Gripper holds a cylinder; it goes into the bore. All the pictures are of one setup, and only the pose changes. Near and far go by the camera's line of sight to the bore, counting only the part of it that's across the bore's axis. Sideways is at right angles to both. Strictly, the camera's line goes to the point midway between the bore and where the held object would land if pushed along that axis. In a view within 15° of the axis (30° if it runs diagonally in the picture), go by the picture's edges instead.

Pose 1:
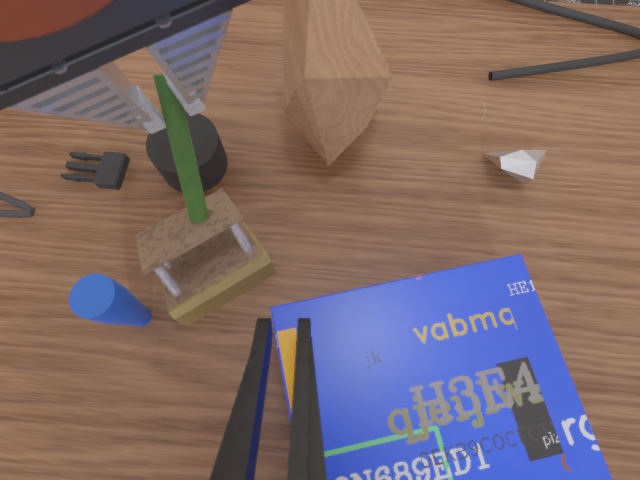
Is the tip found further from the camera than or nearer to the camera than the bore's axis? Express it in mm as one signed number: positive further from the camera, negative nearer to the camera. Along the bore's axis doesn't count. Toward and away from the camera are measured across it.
-4.6
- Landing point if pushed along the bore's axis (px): [201, 221]

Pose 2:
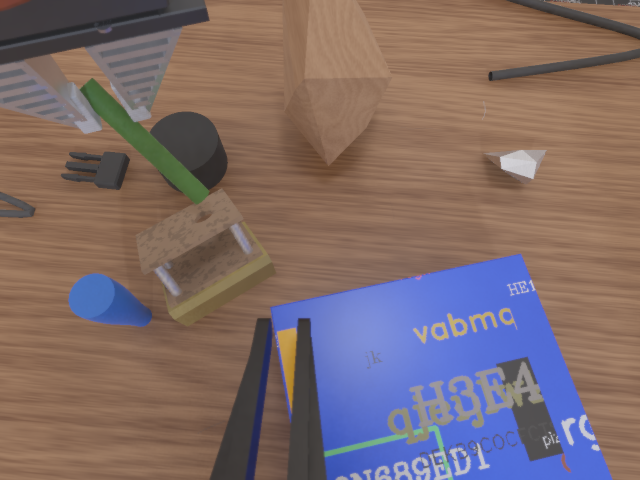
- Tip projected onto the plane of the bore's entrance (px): [210, 212]

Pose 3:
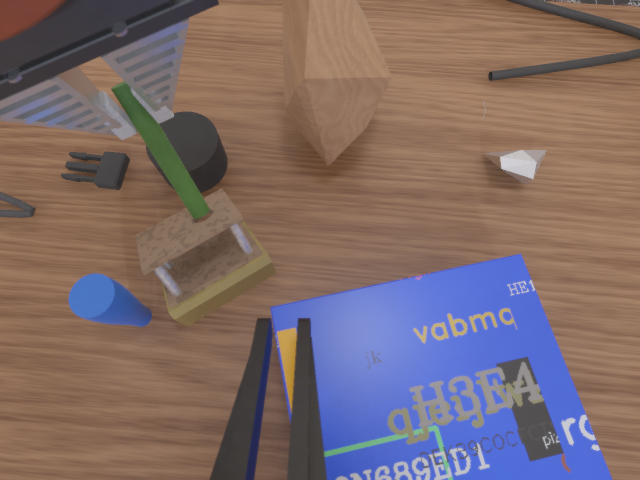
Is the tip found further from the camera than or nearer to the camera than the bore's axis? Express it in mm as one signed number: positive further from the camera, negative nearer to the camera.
-0.1
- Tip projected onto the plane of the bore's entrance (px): [203, 215]

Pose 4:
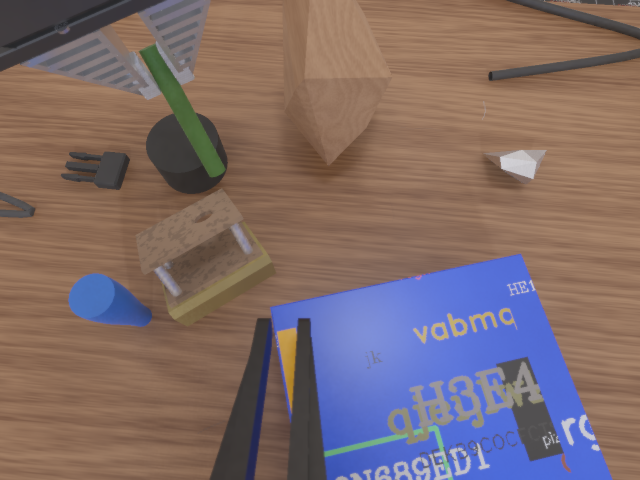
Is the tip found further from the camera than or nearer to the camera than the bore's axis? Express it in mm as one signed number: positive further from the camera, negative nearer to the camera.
22.0
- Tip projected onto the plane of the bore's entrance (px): [224, 184]

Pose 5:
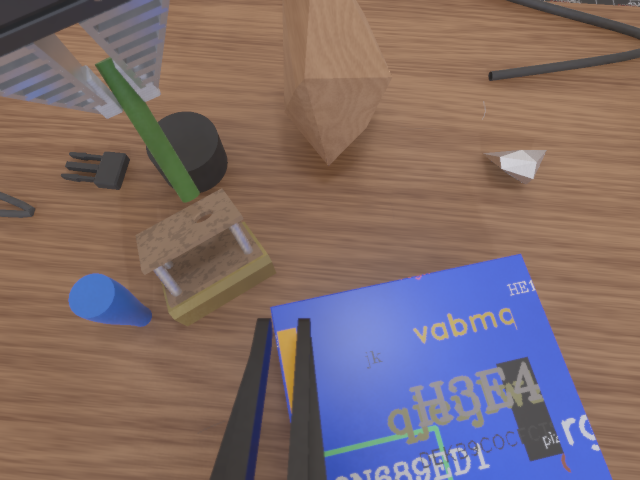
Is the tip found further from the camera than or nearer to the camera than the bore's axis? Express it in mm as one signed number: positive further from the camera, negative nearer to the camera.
0.0
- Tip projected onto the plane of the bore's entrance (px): [202, 215]

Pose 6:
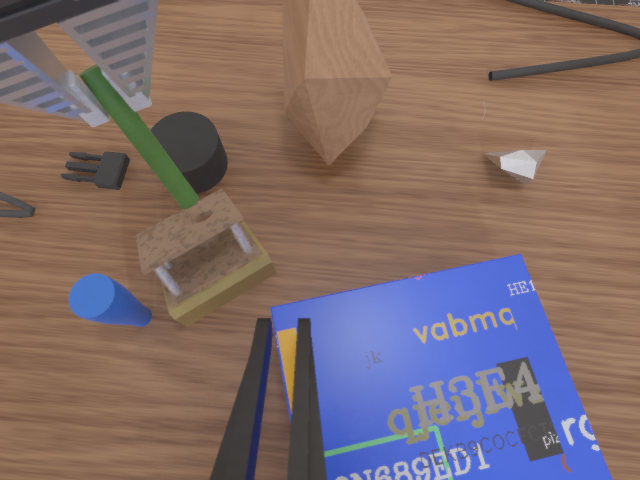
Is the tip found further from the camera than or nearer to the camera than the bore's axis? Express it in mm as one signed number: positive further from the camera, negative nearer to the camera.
-6.8
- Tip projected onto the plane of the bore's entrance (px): [202, 222]

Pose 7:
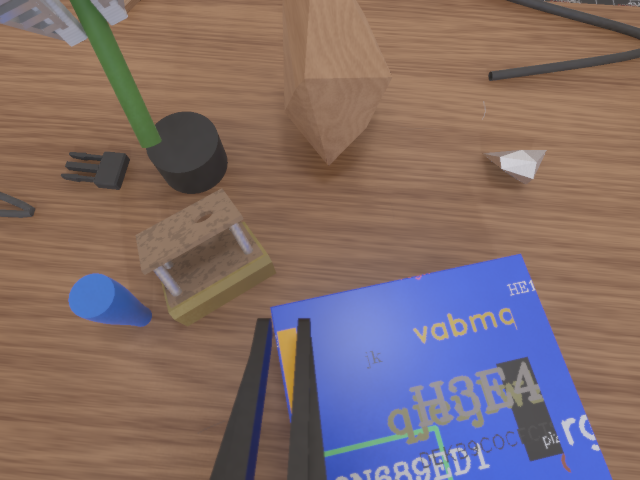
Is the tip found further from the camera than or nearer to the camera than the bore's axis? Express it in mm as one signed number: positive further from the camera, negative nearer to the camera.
5.8
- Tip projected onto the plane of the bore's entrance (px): [196, 214]

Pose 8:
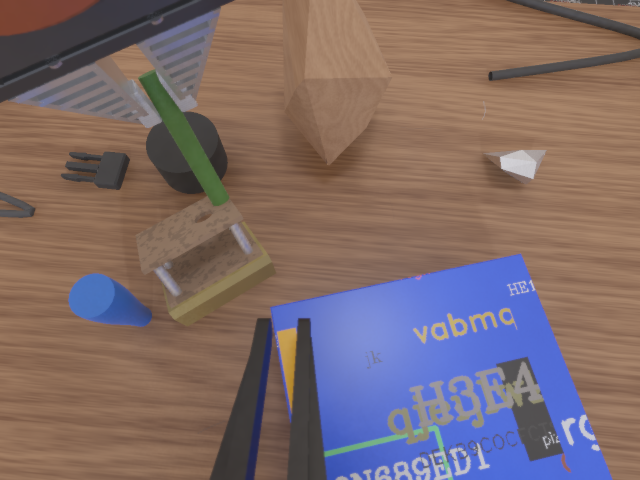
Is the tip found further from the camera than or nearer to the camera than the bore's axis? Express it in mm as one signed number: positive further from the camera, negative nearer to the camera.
3.6
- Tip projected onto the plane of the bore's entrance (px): [221, 202]
